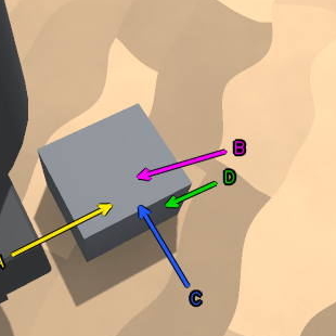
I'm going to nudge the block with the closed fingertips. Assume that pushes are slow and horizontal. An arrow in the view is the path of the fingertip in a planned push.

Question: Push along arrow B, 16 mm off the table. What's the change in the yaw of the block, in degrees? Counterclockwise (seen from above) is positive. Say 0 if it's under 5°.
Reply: 0

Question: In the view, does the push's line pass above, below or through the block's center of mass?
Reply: Through it

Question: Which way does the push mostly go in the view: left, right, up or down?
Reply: left

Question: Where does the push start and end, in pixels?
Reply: From [224, 151] to [139, 176]
